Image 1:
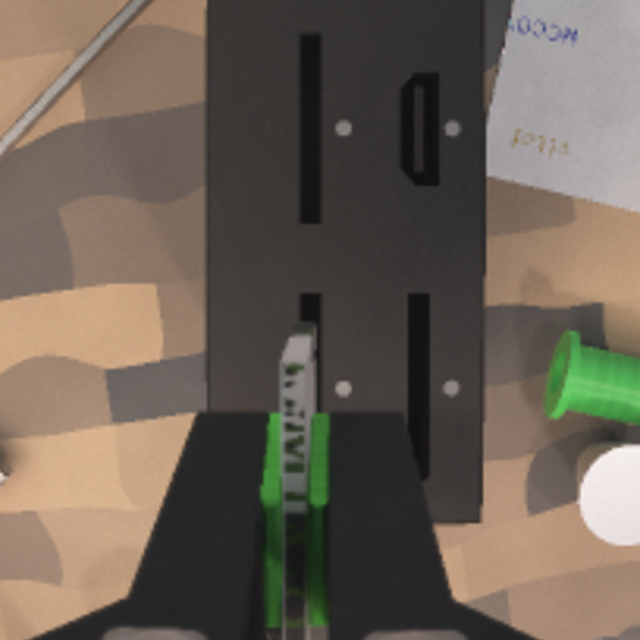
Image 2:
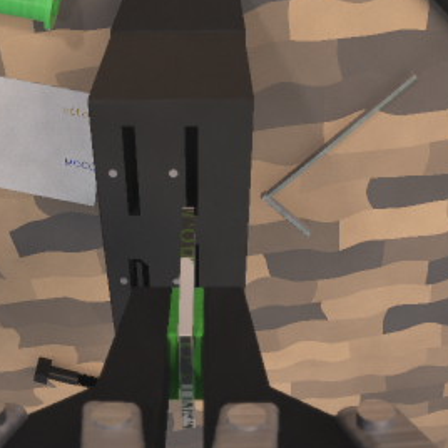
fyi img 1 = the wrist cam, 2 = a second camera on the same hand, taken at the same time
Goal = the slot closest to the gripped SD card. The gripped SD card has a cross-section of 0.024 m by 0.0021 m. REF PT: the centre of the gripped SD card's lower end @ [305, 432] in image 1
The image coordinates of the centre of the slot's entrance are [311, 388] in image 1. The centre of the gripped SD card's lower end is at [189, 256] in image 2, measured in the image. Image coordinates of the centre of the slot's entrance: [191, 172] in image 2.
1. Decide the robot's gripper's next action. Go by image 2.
It's lined up and straight, so guide it straight in.
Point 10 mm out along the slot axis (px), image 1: [309, 400]
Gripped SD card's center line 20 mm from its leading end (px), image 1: [299, 474]
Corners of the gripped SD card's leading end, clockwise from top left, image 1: [295, 320], [315, 320], [315, 541], [296, 540]
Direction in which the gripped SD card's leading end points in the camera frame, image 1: [0.01, -0.01, 1.00]
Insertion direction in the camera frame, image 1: [0.00, -0.01, 1.00]
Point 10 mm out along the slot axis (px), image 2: [191, 197]
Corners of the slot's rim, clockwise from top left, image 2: [184, 125], [197, 125], [198, 215], [186, 215]
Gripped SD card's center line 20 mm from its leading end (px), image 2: [187, 331]
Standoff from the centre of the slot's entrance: 30 mm
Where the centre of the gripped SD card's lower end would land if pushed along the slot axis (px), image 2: [191, 172]
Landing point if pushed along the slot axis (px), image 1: [310, 388]
